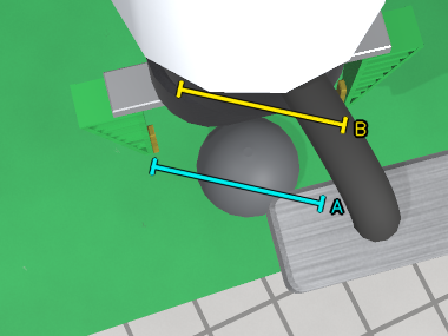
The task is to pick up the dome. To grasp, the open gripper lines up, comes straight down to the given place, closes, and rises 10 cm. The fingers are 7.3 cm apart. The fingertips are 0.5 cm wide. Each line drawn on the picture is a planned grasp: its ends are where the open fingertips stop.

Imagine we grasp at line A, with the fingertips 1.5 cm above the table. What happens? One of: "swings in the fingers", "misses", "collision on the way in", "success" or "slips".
slips
